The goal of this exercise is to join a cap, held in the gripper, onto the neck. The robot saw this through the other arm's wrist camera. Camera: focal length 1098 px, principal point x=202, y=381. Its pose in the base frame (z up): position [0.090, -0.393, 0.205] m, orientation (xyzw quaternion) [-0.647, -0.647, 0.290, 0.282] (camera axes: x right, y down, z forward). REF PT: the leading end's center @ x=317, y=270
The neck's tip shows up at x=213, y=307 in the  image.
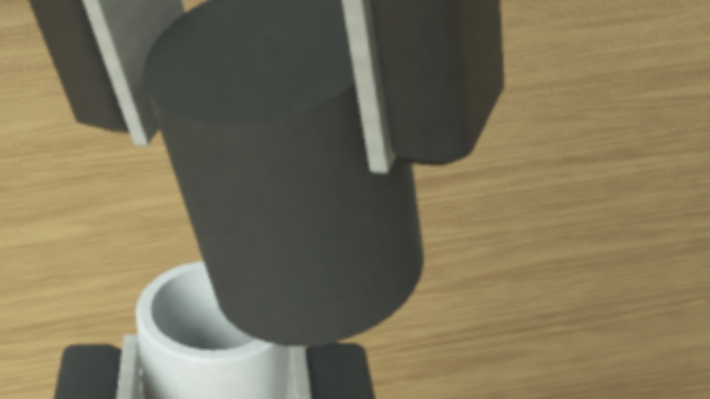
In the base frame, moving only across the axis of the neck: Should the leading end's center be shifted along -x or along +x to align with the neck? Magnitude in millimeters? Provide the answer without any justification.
0 mm

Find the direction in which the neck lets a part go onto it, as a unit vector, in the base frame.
[-0.04, 0.00, -1.00]

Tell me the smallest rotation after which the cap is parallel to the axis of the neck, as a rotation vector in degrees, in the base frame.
[-13, -3, 1]

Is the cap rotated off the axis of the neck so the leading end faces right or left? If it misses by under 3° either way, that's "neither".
Right

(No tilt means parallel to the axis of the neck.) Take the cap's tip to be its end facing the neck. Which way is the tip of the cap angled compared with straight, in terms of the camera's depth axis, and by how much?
Away from the camera, 4°

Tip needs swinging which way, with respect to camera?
Toward the camera.

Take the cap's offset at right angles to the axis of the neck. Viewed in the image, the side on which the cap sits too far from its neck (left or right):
Right

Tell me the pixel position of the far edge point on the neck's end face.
x=217, y=259

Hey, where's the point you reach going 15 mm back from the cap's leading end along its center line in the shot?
x=290, y=150

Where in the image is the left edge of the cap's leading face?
x=214, y=284

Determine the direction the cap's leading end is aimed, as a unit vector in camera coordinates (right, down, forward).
[0.24, 0.65, 0.72]

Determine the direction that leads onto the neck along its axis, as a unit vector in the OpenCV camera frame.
[0.01, 0.71, 0.70]

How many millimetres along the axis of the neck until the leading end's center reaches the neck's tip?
5 mm

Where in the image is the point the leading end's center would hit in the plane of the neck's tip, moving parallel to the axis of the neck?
x=314, y=309

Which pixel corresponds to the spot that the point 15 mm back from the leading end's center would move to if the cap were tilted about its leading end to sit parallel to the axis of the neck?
x=327, y=141
